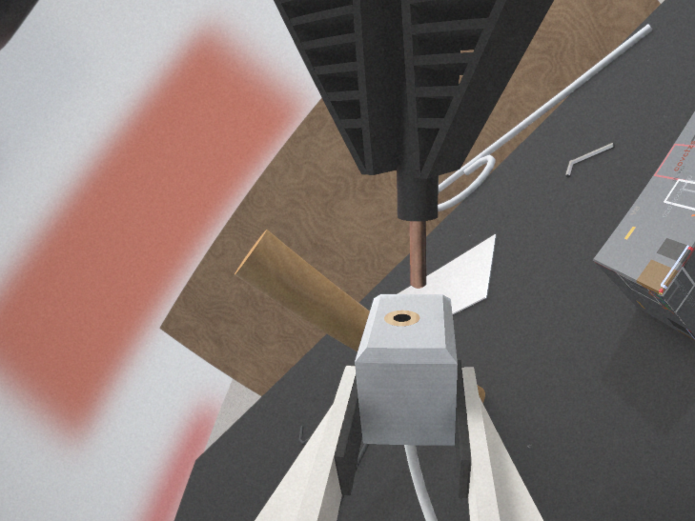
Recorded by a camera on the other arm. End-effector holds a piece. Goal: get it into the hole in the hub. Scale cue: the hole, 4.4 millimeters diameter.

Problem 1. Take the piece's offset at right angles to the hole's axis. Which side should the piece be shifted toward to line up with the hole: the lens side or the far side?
the lens side
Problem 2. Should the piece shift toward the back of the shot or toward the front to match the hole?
Toward the front
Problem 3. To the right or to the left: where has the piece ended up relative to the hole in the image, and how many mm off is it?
To the right, 4.2 mm
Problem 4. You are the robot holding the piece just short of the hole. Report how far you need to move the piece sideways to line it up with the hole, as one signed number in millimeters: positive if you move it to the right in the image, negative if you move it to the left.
-4.2 mm
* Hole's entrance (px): [402, 318]
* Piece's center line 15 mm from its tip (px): [417, 228]
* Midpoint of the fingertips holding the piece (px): [412, 171]
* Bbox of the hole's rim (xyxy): [393, 314, 411, 322]
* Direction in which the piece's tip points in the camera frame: [0.00, 0.97, 0.23]
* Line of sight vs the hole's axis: 63°
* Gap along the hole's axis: 6.3 mm
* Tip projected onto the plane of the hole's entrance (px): [418, 309]
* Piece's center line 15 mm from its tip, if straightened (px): [417, 228]
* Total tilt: 0°
